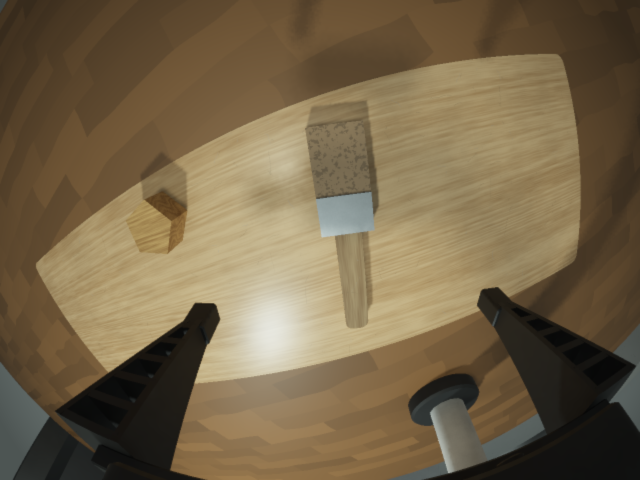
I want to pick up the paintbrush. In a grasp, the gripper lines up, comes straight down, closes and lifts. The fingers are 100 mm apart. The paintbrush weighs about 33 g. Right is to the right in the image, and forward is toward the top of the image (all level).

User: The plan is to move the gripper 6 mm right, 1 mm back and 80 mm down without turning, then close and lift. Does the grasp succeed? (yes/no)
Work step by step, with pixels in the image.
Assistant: Open fingertips: [269, 236] and [425, 230]
Their height above the table: 22 mm
Way in: clear.
Between the pads: nothing. They close 9 mm short of it.
Answer: no
